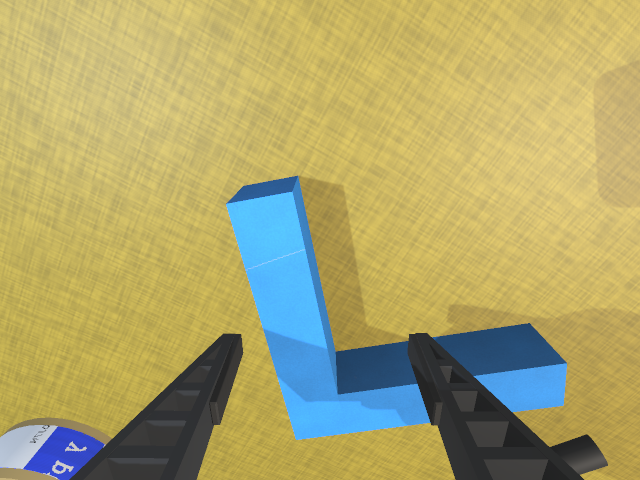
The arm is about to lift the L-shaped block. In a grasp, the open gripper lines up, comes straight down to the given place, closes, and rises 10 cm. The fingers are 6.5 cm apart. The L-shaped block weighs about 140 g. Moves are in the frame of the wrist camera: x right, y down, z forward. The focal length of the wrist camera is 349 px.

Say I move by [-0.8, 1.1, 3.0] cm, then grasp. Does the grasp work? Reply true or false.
true
